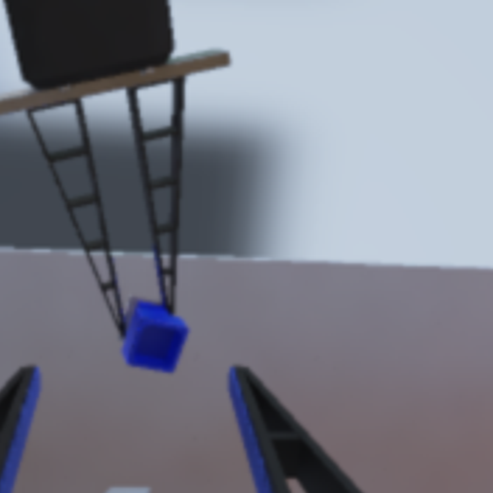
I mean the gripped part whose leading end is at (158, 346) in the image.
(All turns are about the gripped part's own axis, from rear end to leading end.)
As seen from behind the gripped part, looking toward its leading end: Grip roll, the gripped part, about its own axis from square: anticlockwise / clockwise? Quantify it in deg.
anticlockwise, 28°

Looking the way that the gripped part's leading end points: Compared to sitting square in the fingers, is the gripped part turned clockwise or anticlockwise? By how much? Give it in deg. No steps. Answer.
anticlockwise, 28°

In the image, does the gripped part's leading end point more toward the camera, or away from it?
toward

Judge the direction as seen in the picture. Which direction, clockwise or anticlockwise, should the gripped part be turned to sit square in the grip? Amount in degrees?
anticlockwise, 28°

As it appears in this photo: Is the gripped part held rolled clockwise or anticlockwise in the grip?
clockwise
